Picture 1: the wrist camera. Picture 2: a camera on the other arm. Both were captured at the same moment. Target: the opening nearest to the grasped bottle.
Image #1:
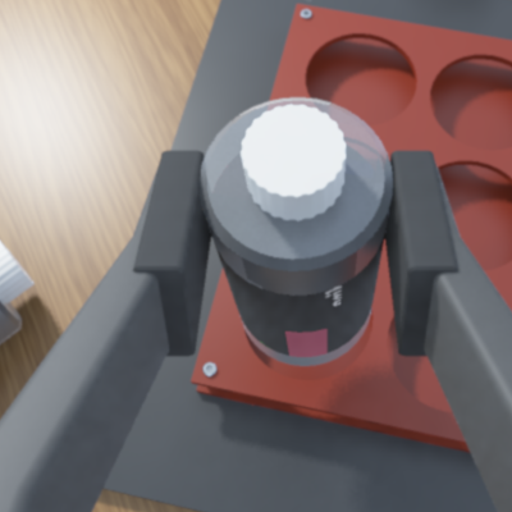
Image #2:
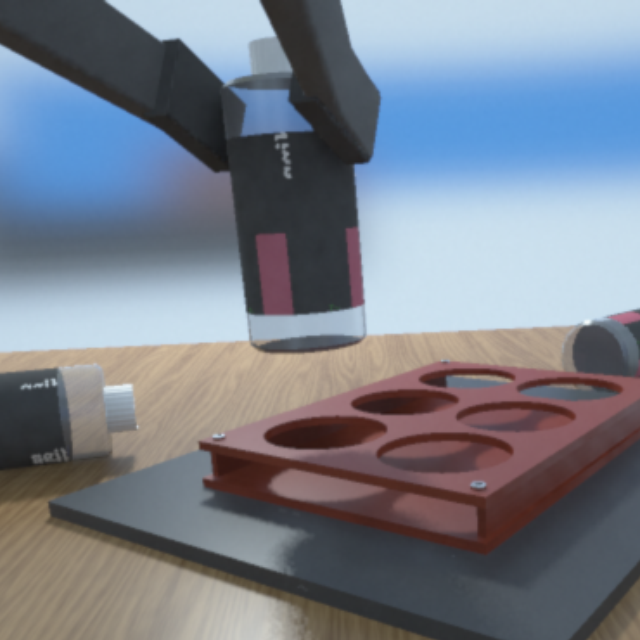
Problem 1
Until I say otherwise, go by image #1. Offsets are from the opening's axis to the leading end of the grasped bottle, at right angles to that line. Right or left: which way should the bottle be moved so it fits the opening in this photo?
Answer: right

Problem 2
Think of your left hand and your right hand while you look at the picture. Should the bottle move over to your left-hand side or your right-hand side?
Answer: It should move over to the right-hand side.

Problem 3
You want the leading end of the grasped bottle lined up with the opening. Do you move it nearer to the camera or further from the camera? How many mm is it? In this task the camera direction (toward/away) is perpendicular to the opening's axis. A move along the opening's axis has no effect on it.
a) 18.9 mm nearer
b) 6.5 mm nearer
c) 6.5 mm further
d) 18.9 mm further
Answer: c

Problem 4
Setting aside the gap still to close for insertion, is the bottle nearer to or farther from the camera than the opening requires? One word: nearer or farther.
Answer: nearer

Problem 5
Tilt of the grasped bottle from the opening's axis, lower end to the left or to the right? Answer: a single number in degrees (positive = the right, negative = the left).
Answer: 1
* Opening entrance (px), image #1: (308, 315)
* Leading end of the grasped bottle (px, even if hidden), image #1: (305, 301)
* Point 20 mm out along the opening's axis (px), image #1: (308, 297)
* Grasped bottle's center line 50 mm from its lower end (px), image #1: (300, 244)
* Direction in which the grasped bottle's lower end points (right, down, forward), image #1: [0.02, 0.42, 0.91]
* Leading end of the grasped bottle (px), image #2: (309, 343)
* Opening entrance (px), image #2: (325, 431)
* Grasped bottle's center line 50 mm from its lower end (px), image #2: (295, 203)
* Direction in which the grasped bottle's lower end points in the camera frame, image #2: [0.06, 0.96, 0.26]
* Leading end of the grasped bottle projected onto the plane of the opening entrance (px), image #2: (315, 435)
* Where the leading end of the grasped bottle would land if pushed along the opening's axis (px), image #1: (305, 332)
